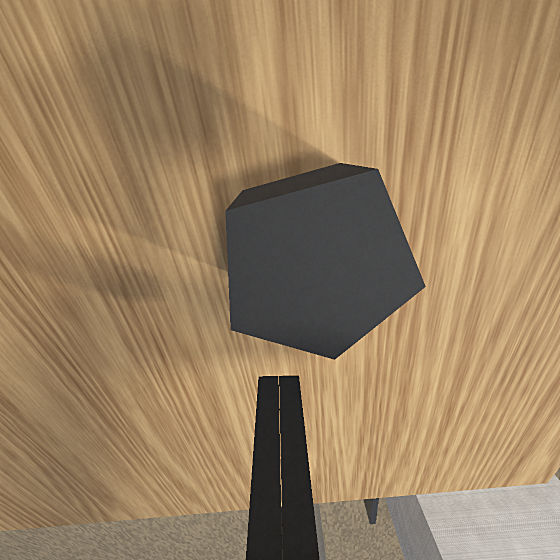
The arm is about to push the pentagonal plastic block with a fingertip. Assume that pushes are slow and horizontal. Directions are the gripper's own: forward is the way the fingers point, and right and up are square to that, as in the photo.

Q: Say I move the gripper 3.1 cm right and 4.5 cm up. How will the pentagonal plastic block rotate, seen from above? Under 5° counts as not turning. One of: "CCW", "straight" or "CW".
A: CCW
